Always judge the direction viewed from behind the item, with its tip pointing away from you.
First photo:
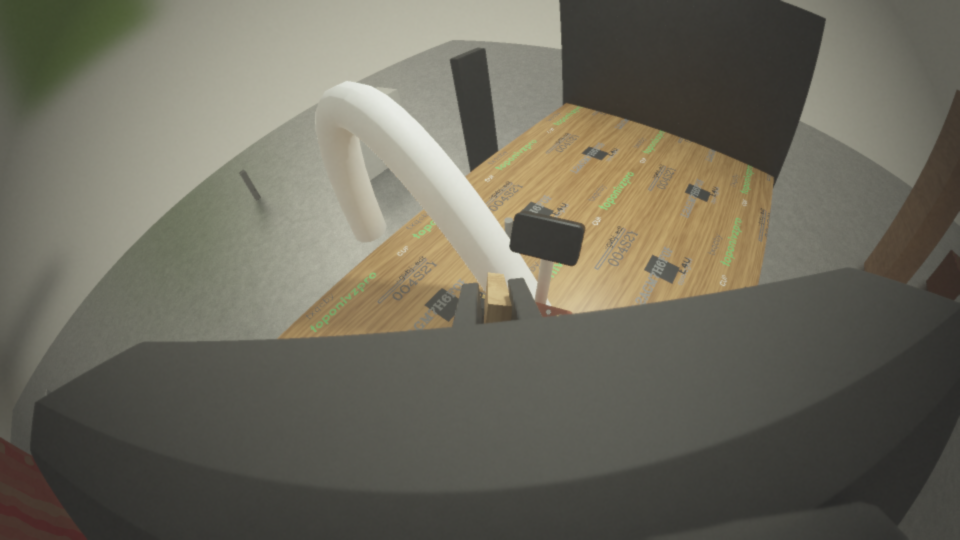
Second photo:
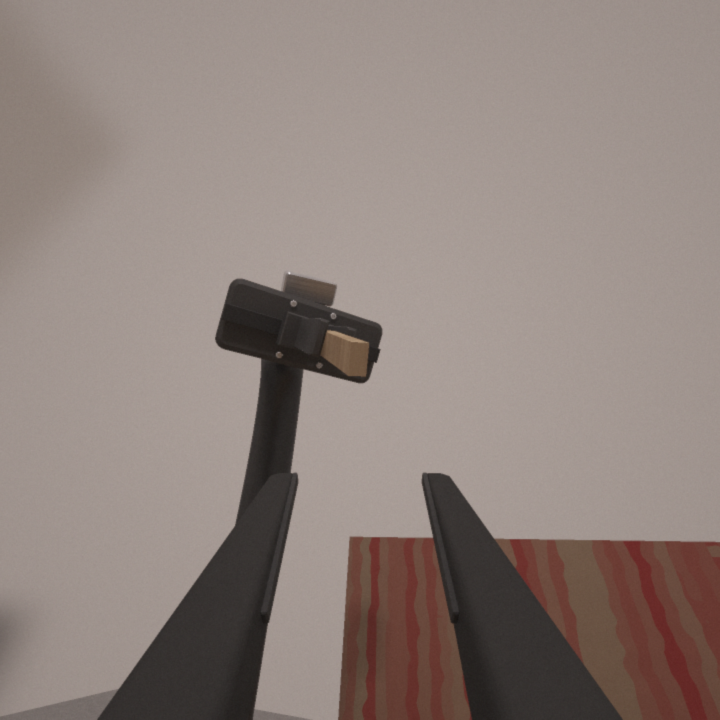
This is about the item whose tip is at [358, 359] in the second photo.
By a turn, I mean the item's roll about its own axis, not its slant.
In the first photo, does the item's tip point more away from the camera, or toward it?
away
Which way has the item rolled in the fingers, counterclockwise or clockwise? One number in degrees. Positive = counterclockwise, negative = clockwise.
-12
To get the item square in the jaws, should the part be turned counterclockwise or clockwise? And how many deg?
counterclockwise, 12 deg
